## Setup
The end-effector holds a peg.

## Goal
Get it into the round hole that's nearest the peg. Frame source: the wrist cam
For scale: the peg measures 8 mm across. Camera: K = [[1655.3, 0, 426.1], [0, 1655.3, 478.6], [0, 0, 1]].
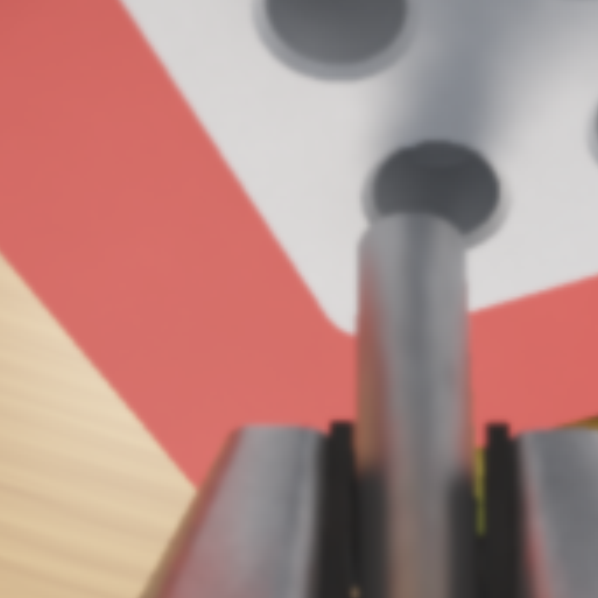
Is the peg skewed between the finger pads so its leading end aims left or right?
left
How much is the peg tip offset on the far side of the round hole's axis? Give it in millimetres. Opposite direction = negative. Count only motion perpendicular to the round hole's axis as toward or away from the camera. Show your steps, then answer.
Leading end at [411, 252], round hole at [436, 199]
Gap along the axis ≈ 2.7 mm
Pushed straight in, it lands at [411, 226]
Its miss has a component of 27.3 px to the far side
Scale that way ≈ 10.47 px/mm
Offset = 27.3 / 10.47 = 2.6 mm
Answer: 2.6
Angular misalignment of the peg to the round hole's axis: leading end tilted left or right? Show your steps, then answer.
Leading end at [411, 252]
20 mm back along its center line: [415, 474]
If it were straight, that would be at [407, 464]
The difference has a component of 8.7 px right
At about 15.43 px/mm, that's 8.7 / 15.43 = 0.6 mm
Its back end leans asin(0.6 / 20) = 2° that way, so its leading end points left
Answer: left
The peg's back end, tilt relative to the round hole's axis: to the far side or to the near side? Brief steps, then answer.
Leading end at [411, 252]
20 mm back along its center line: [415, 474]
If it were straight, that would be at [407, 464]
The difference has a component of 10.9 px to the far side
At about 9.91 px/mm, that's 10.9 / 9.91 = 1.1 mm
Its back end leans asin(1.1 / 20) = 3° that way, so its leading end points to the near side
Answer: far side
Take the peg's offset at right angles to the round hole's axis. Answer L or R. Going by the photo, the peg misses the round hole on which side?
L
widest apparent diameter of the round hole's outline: 129 px
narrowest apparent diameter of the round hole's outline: 99 px
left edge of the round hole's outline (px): [371, 199]
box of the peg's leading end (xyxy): [356, 212, 466, 290]
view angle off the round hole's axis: 41 degrees
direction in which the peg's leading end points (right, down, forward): [-0.02, -0.80, 0.59]
